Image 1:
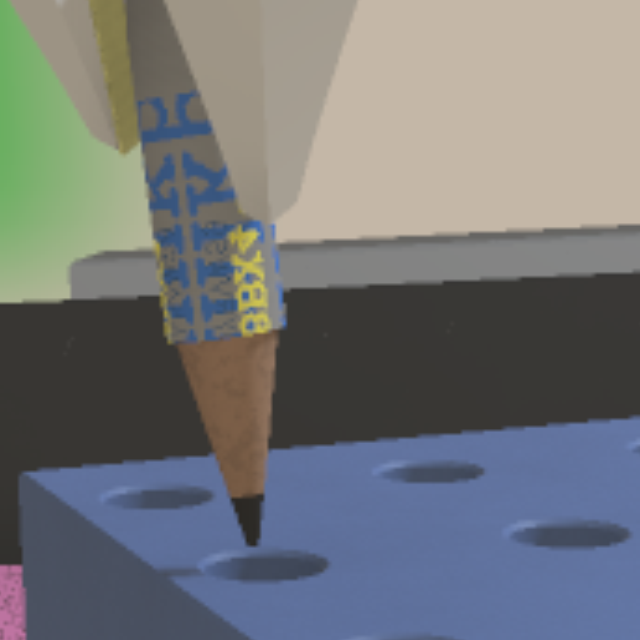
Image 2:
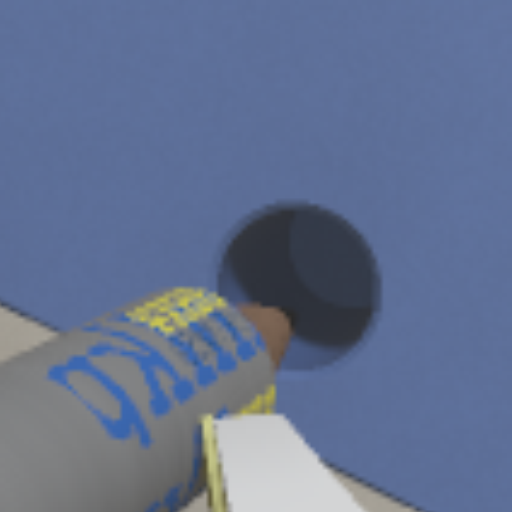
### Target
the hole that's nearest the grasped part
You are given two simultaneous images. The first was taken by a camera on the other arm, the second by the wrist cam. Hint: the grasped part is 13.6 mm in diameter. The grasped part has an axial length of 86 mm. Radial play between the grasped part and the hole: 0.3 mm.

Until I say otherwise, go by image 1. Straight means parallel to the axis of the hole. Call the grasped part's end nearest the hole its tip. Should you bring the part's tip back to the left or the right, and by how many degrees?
The left, 7°
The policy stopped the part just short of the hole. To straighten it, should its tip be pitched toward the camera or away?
Its tip should be pitched away from the camera.
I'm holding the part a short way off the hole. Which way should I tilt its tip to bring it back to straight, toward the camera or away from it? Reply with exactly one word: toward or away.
away
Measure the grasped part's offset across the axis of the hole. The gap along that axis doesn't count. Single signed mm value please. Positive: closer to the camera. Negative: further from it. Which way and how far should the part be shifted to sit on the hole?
-1
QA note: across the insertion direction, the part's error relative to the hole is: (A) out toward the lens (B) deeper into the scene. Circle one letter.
A
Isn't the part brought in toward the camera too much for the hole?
Yes
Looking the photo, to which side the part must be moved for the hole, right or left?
Right
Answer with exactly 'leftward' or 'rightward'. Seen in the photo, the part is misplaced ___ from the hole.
leftward
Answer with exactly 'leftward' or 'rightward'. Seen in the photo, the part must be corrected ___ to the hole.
rightward
